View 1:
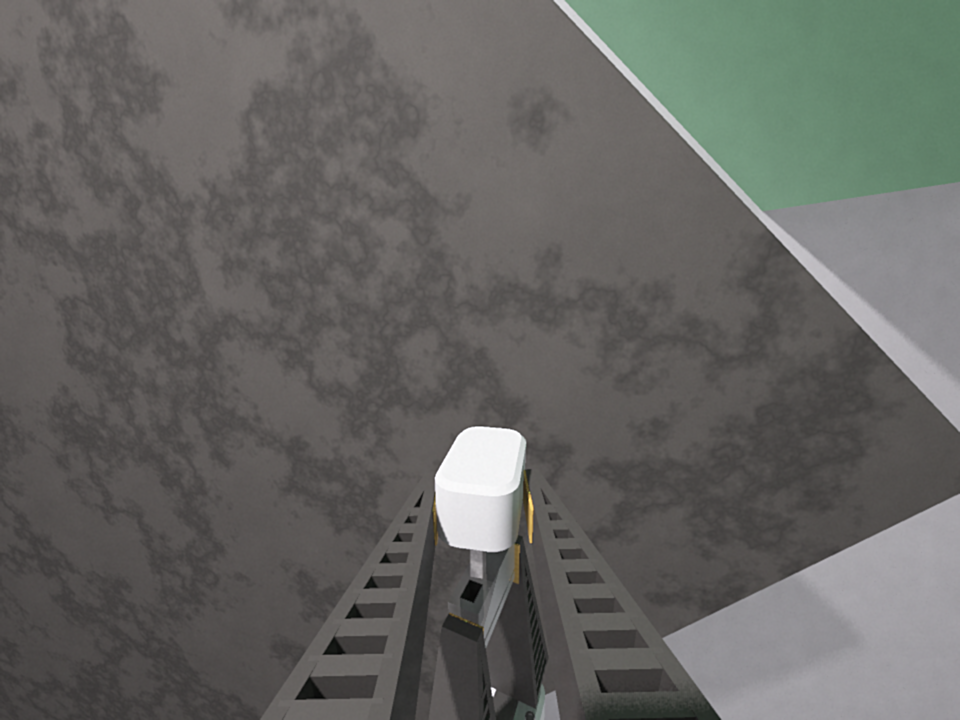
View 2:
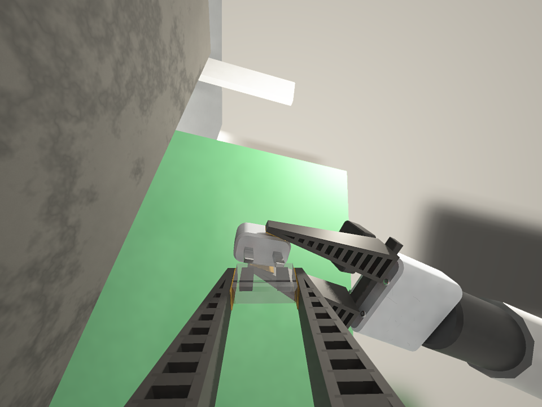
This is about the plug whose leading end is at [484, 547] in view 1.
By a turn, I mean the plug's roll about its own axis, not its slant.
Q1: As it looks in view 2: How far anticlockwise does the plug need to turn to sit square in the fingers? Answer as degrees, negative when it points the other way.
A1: -11
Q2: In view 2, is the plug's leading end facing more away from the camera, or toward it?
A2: toward
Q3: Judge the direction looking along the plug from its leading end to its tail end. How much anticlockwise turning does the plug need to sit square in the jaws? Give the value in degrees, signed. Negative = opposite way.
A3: -11
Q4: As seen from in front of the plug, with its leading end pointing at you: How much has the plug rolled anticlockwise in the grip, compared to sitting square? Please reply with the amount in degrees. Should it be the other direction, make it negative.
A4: 11
